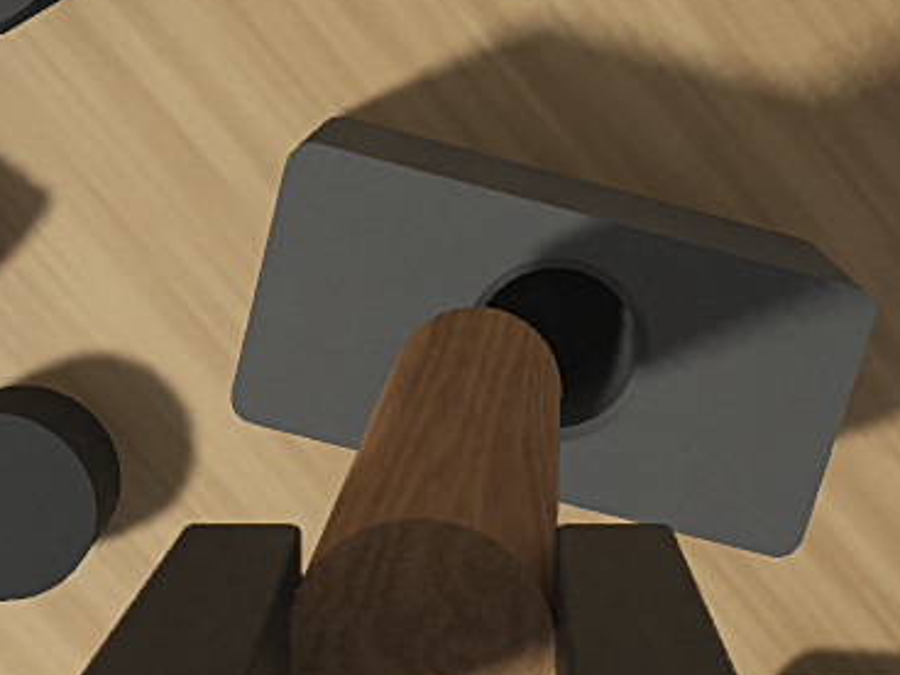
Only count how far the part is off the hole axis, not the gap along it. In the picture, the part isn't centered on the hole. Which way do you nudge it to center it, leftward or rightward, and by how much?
Rightward, 10 mm
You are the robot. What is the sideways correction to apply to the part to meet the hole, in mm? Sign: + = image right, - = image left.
+10 mm
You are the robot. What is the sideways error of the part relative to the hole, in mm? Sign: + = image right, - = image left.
-10 mm
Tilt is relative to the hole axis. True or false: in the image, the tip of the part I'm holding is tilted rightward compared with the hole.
True
